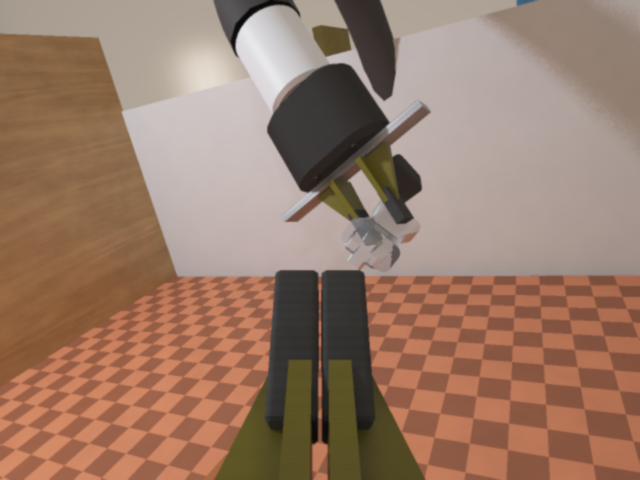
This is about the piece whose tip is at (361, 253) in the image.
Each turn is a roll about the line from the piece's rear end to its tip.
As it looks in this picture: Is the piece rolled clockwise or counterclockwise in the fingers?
counterclockwise
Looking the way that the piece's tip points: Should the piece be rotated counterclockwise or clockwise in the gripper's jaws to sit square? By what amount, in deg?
counterclockwise, 16.8°
